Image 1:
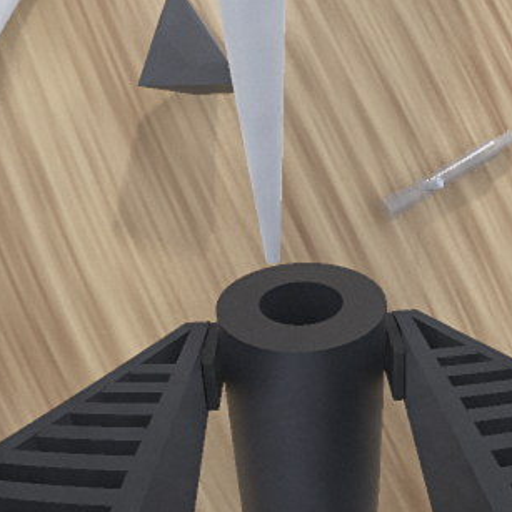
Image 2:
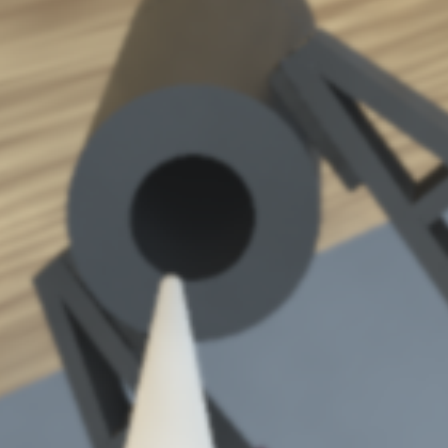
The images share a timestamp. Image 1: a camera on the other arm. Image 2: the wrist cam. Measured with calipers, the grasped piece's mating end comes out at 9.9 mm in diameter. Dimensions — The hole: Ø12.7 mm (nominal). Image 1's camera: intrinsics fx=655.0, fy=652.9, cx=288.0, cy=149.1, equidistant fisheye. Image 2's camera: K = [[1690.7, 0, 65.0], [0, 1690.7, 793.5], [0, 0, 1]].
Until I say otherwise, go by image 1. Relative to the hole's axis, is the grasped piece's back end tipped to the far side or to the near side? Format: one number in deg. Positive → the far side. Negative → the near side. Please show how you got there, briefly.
If it were straight, the grasped piece would be seen about 62° from end-on
It's seen about 56° from end-on
Its back end leans 62 - 56 = 6° to the near side, so its tip points to the far side
Final answer: -6
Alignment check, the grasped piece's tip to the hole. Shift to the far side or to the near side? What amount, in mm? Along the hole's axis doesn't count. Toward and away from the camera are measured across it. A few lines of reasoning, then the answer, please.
Image 1: tip at (273, 259), hole at (300, 302)
Image 2: tip at (171, 286), hole at (192, 219)
Let g be the gap along the axis, d the offset away from image 1's camera, and s the offset to the right in image 1
s ≈ -3.7 mm
In image 1 it looks 6.3 mm out along the axis: 0.85 g + 0.52 d + 0.01 s = 6.3
In image 2 it looks 6.4 mm out along the axis: 0.3 g - 0.6 d - 0.74 s = 6.4
Solving: g = 8.6 mm, d = -1.8 mm
Final answer: Far side, 1.8 mm
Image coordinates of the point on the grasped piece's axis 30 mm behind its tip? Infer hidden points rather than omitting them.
(256, 54)
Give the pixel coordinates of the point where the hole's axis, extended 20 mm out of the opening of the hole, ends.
(295, 178)
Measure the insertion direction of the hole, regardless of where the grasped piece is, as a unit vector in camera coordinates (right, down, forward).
[0.05, 0.95, 0.31]
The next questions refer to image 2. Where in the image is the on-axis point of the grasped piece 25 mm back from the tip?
(169, 412)
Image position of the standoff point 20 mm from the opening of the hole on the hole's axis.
(179, 288)
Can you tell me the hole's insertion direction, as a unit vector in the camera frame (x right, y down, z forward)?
[0.12, -0.59, 0.80]
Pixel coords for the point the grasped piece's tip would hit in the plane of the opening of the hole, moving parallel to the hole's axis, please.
(176, 256)
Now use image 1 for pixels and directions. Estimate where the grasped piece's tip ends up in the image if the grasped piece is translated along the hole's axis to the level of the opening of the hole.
(276, 310)
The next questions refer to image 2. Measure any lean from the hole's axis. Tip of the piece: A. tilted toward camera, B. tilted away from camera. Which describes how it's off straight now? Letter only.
A
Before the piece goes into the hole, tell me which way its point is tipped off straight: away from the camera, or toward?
Toward
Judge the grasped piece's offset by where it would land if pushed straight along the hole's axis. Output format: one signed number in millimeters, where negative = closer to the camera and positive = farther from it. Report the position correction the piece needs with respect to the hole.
-4.0
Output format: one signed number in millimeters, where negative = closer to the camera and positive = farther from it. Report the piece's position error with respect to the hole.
4.0
